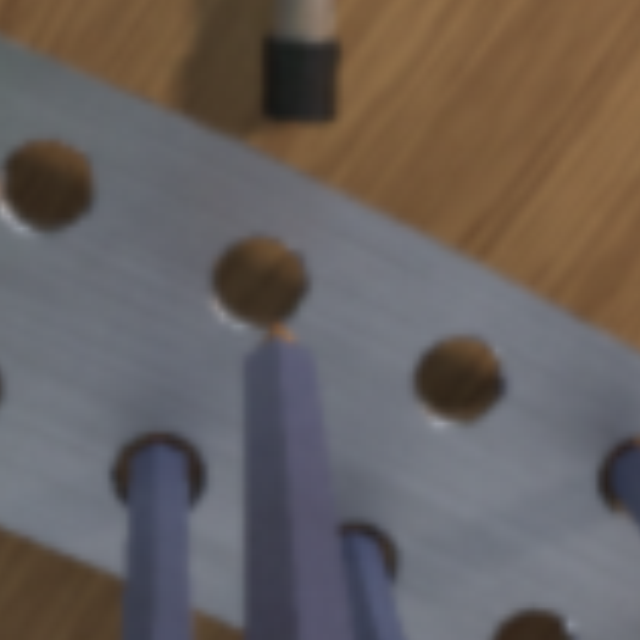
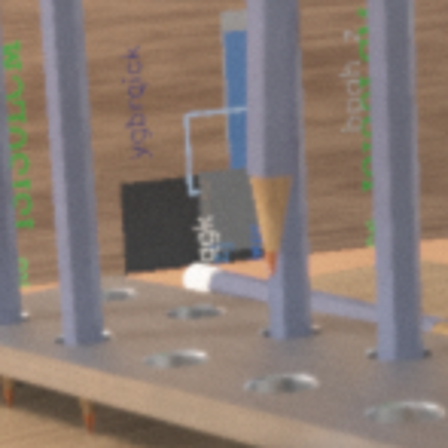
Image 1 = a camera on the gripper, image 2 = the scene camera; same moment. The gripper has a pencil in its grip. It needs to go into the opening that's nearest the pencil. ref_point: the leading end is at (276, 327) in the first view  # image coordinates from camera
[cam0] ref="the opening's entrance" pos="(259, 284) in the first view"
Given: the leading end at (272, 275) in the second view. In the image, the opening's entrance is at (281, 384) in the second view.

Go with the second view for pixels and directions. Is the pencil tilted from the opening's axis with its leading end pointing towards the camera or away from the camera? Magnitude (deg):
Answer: Away, 1.4°
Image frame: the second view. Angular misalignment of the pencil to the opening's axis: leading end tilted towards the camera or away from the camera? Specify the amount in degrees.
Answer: Away, 1.4°
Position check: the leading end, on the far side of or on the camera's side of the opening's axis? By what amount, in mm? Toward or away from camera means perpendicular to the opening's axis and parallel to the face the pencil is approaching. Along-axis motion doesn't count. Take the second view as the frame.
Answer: Far side, 0.5 mm
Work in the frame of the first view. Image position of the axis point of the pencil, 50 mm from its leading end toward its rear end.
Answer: (285, 455)
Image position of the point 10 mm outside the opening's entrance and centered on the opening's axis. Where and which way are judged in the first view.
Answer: (263, 301)
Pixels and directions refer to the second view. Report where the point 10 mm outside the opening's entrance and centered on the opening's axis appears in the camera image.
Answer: (279, 336)
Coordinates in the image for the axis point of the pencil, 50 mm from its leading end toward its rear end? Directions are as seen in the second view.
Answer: (270, 25)
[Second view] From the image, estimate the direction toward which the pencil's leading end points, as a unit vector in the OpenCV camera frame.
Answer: [0.05, 0.97, 0.25]
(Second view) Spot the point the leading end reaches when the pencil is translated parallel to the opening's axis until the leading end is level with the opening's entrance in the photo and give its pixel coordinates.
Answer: (276, 383)
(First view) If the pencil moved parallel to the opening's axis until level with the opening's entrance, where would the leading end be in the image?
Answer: (266, 284)
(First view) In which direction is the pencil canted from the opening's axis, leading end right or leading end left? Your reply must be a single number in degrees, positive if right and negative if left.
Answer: 2.6
